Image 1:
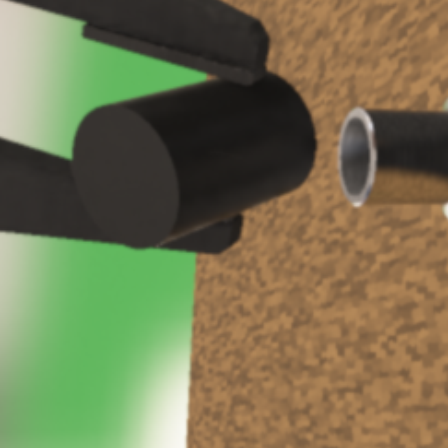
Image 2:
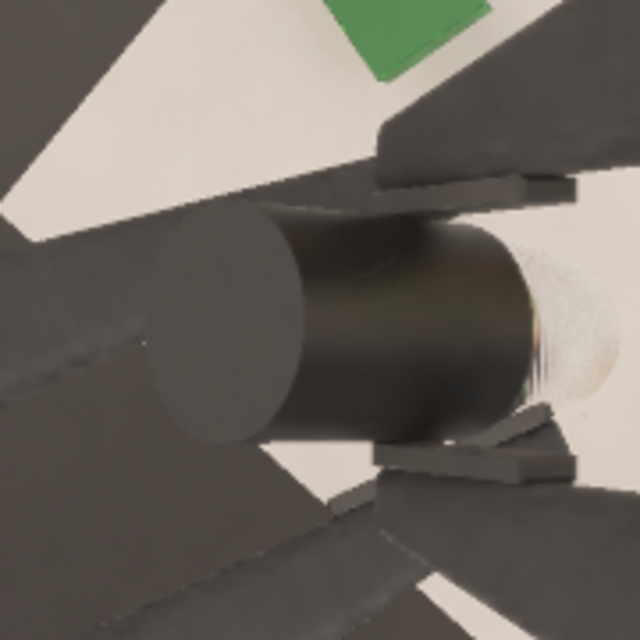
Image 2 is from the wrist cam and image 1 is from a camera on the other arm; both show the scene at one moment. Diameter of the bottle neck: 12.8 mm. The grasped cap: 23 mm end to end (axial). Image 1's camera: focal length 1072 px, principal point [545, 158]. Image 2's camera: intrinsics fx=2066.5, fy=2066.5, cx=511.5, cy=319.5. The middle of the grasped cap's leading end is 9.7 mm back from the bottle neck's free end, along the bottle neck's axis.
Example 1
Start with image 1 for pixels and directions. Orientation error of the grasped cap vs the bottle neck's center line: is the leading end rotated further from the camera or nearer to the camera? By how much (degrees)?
30 degrees further
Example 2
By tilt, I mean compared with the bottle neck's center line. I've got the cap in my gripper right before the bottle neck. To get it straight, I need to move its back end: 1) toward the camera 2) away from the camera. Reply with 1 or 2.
2
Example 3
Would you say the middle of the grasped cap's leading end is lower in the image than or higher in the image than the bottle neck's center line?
Higher
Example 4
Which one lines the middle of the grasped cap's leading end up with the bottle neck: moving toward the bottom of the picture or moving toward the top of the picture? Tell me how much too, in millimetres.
3.0 mm down
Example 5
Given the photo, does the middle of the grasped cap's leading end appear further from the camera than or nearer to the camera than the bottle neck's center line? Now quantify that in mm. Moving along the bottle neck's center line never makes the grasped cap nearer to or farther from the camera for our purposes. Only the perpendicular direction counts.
6.2 mm further
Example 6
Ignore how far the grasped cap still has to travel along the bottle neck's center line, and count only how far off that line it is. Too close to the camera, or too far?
Too far.
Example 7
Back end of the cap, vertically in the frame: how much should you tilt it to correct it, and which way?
14°, up
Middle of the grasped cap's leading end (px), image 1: [267, 132]
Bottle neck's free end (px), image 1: [354, 156]
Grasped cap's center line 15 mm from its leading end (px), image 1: [180, 160]
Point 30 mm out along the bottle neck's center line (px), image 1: [110, 154]
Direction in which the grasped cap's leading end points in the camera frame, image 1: [0.47, -0.24, 0.85]
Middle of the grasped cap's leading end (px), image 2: [454, 331]
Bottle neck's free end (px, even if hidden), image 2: [394, 329]
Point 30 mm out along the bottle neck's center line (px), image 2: [299, 326]
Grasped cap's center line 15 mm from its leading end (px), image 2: [311, 325]
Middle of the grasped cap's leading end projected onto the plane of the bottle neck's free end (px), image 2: [476, 332]
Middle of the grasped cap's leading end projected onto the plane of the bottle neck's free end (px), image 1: [338, 133]
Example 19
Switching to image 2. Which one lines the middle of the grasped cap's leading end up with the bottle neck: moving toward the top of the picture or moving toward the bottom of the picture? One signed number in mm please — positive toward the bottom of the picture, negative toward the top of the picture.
-0.2
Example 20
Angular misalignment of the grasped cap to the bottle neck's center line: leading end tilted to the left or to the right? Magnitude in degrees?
33 degrees right
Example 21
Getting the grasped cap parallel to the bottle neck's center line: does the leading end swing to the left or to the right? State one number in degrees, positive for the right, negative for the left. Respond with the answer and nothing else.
-33
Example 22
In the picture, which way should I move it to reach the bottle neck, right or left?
left
